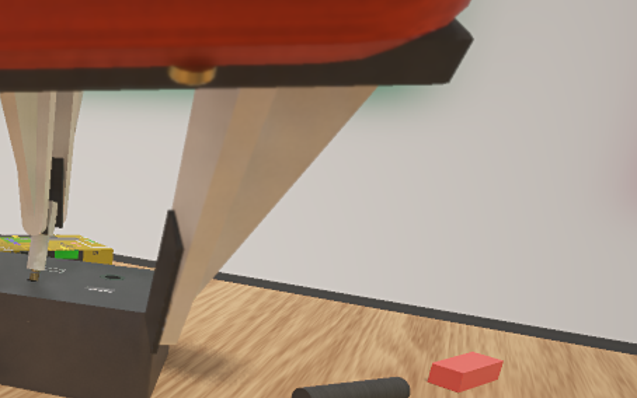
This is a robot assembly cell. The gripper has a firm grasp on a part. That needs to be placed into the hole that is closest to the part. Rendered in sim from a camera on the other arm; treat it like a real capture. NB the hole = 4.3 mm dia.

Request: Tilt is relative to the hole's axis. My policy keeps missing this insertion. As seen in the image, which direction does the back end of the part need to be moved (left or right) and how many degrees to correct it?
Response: Left, 5.5 degrees
